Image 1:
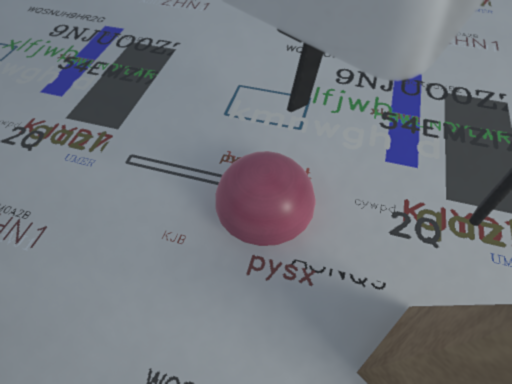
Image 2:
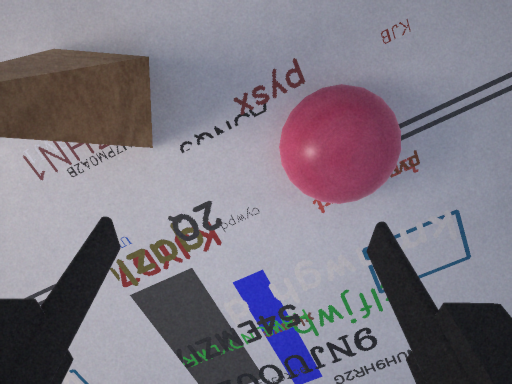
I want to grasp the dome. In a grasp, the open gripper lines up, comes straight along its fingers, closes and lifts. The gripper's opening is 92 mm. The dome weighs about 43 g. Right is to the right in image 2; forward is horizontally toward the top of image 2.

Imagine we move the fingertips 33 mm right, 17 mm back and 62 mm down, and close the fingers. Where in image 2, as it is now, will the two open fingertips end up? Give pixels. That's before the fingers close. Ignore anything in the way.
(225, 209) and (380, 212)

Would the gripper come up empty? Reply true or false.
true

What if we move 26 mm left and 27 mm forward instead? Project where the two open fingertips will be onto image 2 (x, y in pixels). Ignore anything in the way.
(23, 160) and (305, 167)

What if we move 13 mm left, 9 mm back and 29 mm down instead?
(119, 222) and (316, 225)

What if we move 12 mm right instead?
(151, 233) and (403, 237)
